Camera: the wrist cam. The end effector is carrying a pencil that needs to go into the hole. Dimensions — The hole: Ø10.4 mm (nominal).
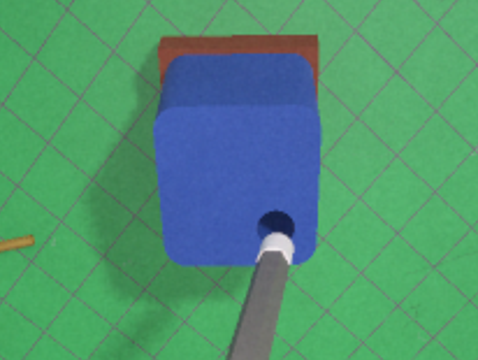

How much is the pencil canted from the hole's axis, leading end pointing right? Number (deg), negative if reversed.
6
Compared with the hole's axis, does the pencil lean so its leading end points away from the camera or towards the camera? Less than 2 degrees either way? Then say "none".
Away
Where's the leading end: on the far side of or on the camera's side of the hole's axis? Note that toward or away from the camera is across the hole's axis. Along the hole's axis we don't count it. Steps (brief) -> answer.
Leading end at (277, 247), hole at (275, 228)
Gap along the axis ≈ 20.0 mm
Pushed straight in, it lands at (275, 210)
Its miss has a component of 18.0 px towards the camera
Scale that way ≈ 3.41 px/mm
Offset = 18.0 / 3.41 = 5.3 mm
=> Camera's side
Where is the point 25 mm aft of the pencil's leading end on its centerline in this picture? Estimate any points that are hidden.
(267, 285)
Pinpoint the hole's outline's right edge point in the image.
(294, 227)
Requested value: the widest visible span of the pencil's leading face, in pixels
24
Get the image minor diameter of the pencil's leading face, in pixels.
23
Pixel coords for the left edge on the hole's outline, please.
(256, 229)
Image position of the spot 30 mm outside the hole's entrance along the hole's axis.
(278, 287)
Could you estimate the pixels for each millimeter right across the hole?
3.7
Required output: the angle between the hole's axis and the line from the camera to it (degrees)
28
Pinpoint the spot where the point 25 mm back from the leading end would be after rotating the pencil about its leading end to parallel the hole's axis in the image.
(279, 303)
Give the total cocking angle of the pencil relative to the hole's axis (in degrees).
12
